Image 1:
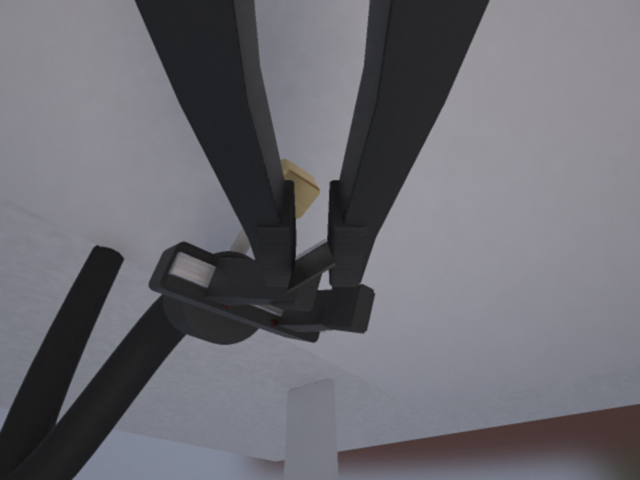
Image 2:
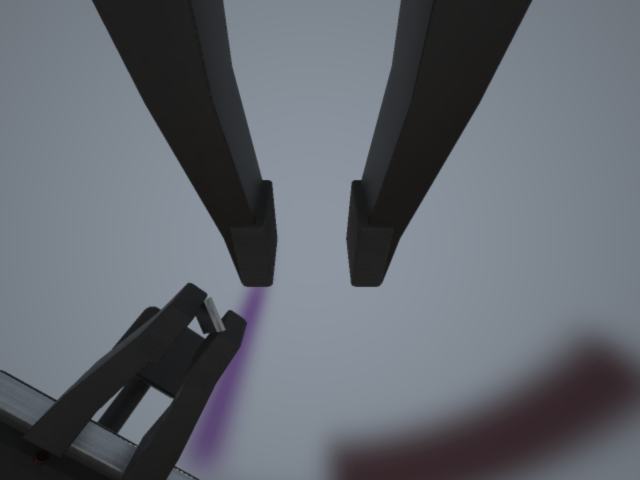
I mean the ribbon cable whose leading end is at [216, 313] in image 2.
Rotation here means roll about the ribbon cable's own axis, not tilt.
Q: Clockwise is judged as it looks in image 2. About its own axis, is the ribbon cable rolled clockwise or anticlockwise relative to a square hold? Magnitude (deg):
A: Clockwise, 31°
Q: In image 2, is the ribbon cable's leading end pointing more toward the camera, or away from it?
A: Toward
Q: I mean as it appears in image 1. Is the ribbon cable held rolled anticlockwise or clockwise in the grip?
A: Anticlockwise
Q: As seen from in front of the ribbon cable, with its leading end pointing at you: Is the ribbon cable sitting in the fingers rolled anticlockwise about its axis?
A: No
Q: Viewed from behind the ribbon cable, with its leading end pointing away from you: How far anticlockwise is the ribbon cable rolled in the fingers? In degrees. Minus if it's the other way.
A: 31
